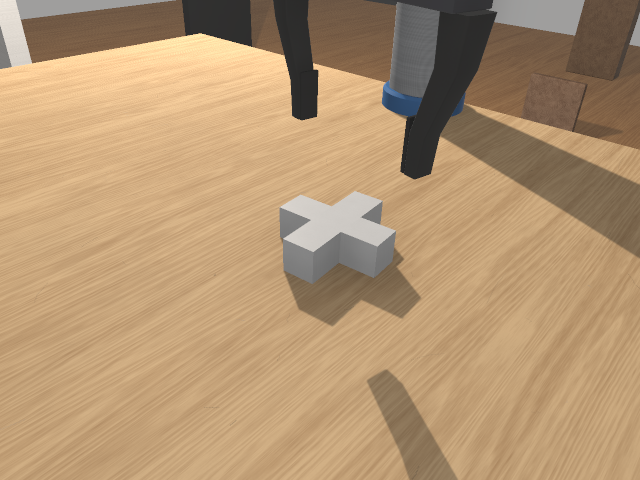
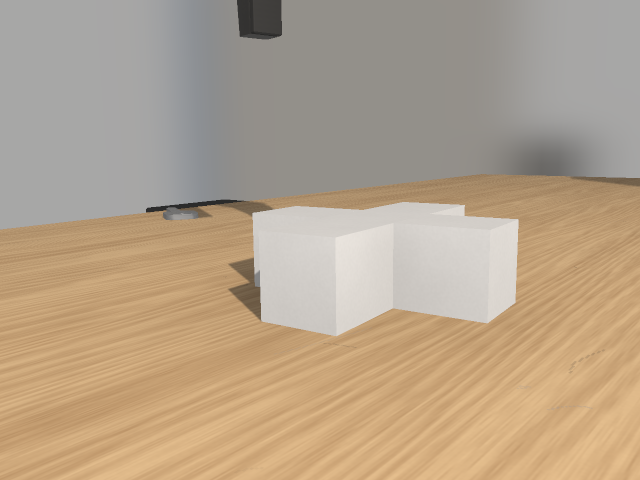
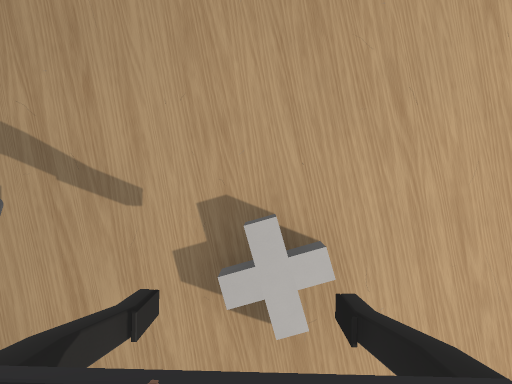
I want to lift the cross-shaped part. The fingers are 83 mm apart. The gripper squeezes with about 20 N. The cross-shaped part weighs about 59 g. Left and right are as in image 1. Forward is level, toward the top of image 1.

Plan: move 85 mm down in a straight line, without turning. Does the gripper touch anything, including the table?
Yes.
